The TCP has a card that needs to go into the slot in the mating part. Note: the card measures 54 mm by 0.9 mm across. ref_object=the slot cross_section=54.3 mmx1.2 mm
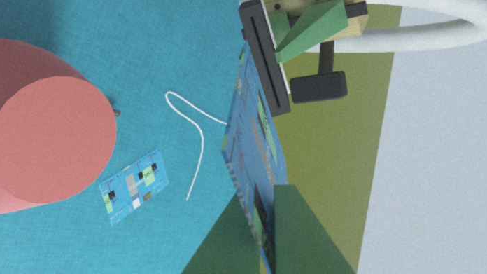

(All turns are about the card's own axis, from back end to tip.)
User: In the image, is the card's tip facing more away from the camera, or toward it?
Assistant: away
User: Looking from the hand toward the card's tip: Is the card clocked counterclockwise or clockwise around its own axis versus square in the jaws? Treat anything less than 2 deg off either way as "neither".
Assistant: counterclockwise
